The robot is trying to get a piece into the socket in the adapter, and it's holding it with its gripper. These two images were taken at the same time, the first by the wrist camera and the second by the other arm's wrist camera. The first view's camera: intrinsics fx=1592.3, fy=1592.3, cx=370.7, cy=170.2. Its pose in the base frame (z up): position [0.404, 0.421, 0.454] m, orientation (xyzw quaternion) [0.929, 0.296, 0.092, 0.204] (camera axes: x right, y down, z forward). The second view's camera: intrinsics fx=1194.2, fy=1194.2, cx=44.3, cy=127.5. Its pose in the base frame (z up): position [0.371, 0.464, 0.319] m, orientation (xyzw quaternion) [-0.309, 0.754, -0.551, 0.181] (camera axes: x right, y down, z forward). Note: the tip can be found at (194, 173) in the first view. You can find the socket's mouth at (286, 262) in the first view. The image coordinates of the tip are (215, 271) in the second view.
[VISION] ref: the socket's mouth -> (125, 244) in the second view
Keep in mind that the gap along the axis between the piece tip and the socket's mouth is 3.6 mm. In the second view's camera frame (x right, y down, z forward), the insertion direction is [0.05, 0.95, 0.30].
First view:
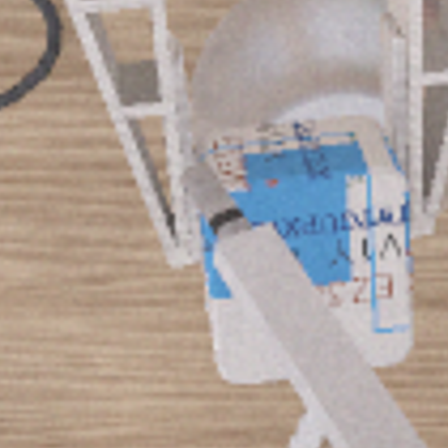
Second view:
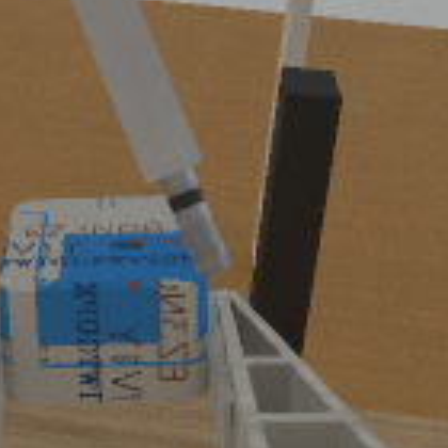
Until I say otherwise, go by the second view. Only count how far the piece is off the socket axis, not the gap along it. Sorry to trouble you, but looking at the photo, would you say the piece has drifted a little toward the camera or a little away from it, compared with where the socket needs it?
toward
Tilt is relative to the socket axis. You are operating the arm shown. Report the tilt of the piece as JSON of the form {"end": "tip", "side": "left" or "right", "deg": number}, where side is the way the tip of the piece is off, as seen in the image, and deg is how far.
{"end": "tip", "side": "right", "deg": 21}
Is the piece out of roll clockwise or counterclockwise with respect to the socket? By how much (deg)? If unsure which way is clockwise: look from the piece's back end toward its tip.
Can't tell exactly from this view: somewhere between 13 deg clockwise and 23 deg counterclockwise. I'd look again from closer, or from another side.
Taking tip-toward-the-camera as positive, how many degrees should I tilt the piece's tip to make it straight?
-21 degrees
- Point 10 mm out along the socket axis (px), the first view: (295, 296)
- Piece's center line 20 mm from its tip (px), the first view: (259, 269)
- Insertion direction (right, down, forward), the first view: [-0.18, -0.44, 0.88]
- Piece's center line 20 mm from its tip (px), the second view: (161, 139)
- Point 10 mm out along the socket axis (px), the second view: (123, 184)
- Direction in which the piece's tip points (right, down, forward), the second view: [0.37, 0.92, -0.09]
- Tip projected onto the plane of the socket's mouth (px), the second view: (215, 294)
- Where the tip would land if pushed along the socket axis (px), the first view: (192, 162)
